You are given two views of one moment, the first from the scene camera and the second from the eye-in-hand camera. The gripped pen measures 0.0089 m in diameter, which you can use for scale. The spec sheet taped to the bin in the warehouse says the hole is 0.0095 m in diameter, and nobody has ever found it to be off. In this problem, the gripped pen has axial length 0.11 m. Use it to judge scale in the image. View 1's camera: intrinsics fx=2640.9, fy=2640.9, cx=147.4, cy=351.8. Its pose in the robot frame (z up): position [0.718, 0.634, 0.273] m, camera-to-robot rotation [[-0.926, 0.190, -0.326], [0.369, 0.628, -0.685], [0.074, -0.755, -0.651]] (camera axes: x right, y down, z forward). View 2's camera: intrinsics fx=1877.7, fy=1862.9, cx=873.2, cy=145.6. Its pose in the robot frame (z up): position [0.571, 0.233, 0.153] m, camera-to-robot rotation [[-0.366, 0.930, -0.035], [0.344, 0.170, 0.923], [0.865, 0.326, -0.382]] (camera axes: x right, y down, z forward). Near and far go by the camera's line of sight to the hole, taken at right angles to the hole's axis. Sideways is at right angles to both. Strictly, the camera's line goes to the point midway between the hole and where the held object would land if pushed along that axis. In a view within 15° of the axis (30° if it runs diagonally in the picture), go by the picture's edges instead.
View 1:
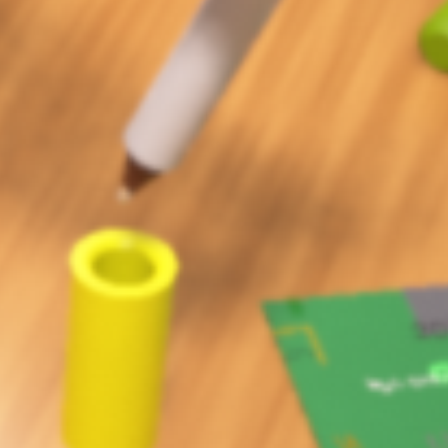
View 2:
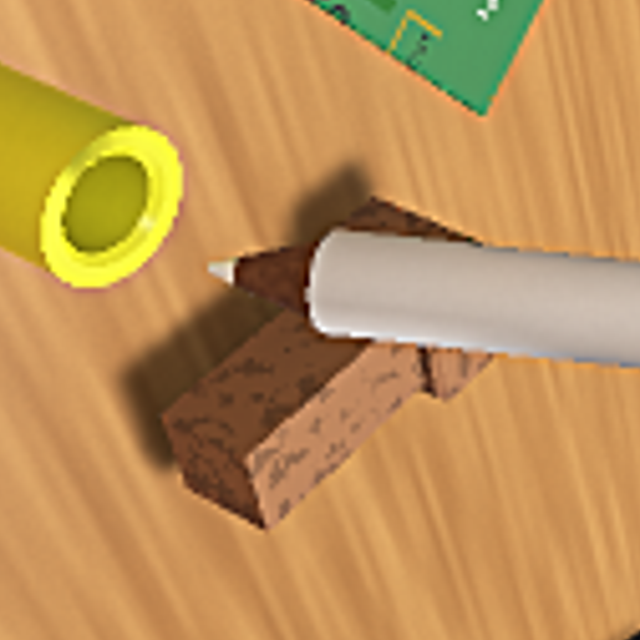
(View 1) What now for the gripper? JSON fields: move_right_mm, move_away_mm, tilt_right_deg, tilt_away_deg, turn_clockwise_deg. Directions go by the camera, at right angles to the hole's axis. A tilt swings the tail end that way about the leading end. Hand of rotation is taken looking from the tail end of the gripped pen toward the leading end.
{"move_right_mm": 1.0, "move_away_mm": 0.7, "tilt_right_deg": -20, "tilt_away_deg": 6, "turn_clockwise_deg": 0}
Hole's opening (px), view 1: (124, 262)
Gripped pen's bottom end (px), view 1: (122, 198)
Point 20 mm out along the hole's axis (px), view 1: (133, 151)
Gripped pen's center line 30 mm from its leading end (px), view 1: (211, 51)
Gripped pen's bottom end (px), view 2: (210, 268)
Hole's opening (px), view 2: (114, 207)
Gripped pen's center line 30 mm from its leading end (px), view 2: (547, 304)
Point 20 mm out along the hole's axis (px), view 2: (283, 287)
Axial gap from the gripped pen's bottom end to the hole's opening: 12.0 mm
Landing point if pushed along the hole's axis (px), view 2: (110, 220)
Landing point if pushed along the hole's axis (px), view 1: (116, 265)
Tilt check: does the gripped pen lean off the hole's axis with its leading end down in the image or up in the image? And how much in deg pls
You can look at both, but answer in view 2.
Down, 18°
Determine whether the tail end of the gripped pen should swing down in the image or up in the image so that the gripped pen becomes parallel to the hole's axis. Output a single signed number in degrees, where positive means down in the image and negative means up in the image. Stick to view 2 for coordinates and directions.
18
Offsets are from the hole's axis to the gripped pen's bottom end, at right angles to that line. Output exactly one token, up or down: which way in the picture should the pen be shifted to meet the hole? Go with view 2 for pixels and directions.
up
